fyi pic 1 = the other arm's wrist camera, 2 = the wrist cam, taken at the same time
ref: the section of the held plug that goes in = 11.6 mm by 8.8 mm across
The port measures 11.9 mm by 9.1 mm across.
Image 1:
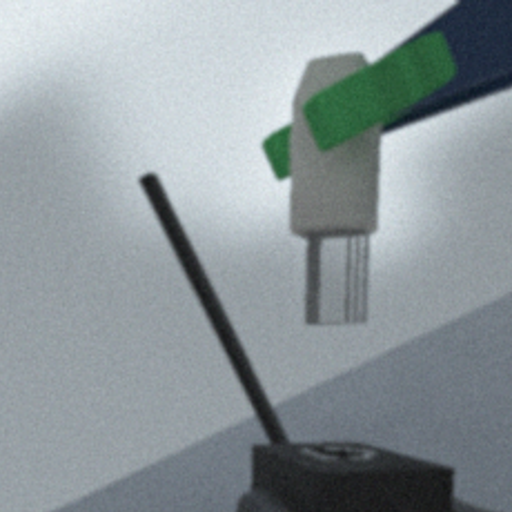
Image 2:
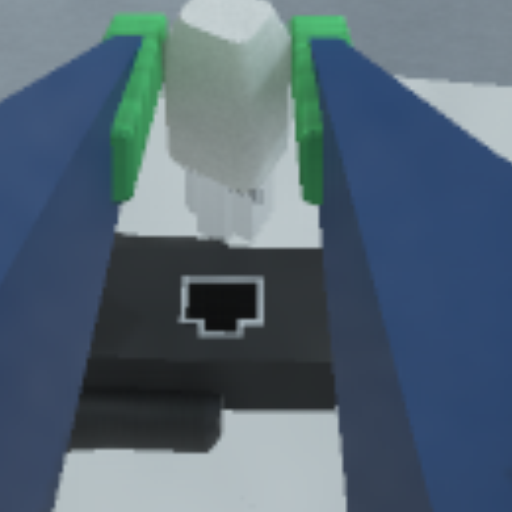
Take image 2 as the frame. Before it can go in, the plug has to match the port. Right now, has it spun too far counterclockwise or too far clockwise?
clockwise
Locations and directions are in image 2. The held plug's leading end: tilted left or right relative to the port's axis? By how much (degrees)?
0.0°
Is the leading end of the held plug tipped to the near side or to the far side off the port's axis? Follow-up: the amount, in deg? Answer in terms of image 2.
0.0°
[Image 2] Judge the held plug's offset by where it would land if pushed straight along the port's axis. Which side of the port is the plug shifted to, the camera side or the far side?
The far side, 1 mm.
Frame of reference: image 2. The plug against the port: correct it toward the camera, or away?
toward the camera
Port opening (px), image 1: (336, 453)
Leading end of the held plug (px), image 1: (331, 324)
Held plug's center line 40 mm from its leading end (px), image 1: (338, 75)
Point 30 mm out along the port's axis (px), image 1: (341, 277)
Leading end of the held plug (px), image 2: (229, 212)
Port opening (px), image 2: (222, 300)
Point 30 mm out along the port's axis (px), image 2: (219, 186)
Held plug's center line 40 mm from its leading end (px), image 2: (226, 22)
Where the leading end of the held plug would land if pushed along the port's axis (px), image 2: (231, 294)
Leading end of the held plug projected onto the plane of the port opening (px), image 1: (327, 452)
